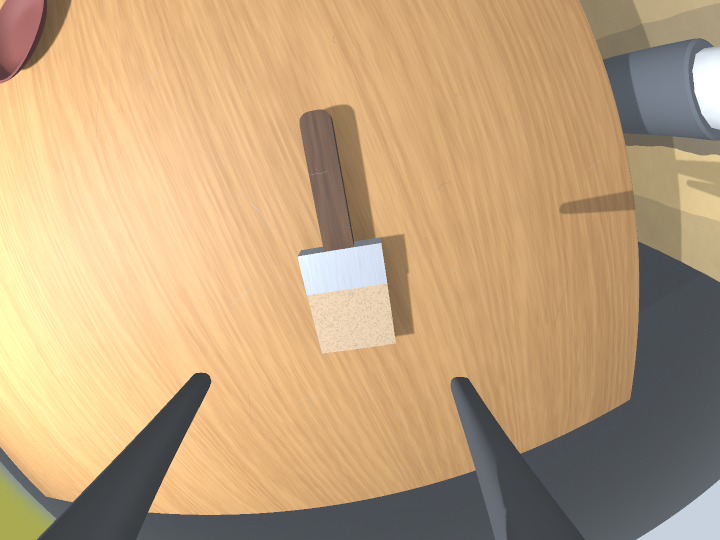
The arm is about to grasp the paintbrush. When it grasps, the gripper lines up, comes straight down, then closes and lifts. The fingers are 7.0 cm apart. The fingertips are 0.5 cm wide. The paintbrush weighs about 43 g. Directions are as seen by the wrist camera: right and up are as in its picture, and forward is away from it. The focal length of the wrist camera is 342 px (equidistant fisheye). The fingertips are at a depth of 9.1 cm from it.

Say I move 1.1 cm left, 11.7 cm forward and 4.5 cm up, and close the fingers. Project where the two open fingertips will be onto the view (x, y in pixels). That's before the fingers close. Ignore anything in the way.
(271, 250) and (383, 249)

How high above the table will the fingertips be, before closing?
0.7 cm

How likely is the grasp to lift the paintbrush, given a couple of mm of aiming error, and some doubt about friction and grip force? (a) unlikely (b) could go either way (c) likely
b
